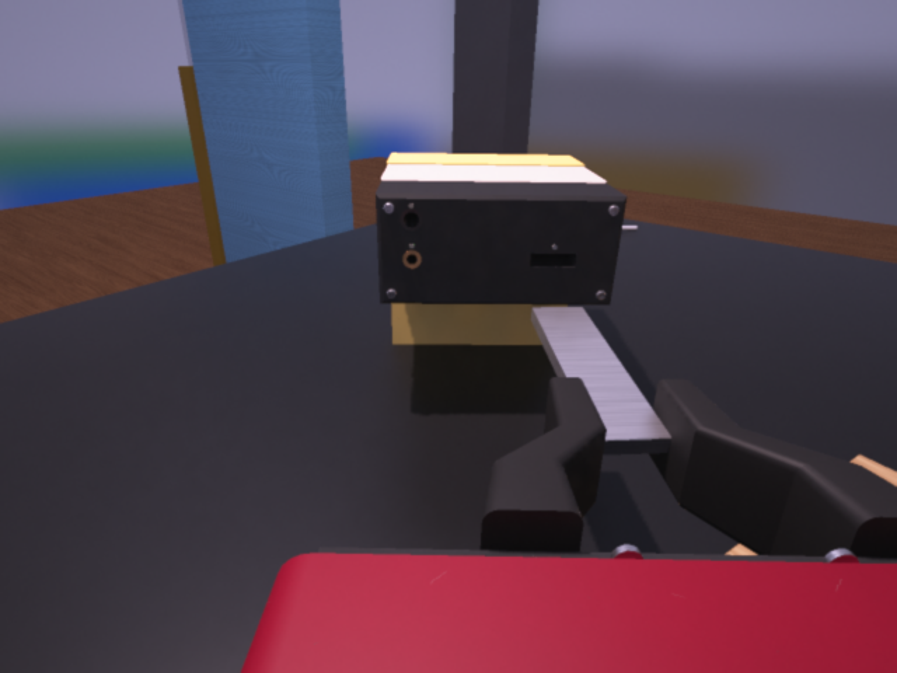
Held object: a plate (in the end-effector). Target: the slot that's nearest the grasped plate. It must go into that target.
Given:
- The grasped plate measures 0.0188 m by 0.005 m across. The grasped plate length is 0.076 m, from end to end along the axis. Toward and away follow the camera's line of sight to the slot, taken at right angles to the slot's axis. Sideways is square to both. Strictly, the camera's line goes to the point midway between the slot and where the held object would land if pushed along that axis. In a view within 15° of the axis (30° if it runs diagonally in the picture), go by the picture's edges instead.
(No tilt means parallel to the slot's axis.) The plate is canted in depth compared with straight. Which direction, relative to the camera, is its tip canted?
Toward the camera
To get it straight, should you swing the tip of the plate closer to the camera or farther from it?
farther
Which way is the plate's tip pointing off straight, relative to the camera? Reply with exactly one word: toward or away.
toward
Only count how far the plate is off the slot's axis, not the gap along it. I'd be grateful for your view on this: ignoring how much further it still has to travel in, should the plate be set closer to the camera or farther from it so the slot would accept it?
closer
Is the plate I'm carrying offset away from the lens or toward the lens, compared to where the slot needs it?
It's offset away from the lens.
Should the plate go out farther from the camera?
No
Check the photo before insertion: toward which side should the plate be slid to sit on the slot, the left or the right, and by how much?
The right, 9.1 mm
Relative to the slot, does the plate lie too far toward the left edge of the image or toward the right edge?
It lies too far toward the left edge.
